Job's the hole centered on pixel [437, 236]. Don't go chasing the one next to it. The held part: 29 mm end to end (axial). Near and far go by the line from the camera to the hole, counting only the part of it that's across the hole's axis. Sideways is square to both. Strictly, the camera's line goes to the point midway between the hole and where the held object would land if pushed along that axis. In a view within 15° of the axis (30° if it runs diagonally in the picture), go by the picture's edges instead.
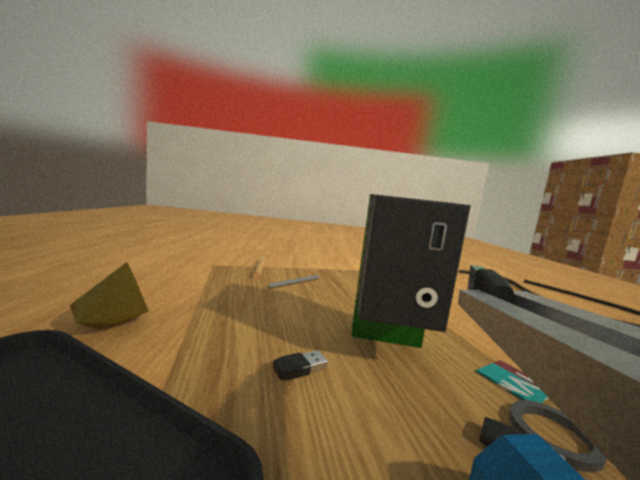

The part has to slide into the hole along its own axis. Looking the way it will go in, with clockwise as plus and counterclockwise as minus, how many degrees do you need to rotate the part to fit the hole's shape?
+4.2°
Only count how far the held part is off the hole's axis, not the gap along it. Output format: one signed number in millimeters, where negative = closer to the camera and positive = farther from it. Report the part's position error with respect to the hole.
9
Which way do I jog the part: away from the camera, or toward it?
toward
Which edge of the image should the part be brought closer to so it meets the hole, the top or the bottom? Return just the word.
top
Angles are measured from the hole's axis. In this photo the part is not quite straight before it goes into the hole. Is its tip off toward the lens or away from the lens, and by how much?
Away from the lens, 7.8°
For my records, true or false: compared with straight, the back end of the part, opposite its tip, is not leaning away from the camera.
True
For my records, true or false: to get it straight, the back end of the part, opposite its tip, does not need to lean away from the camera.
False
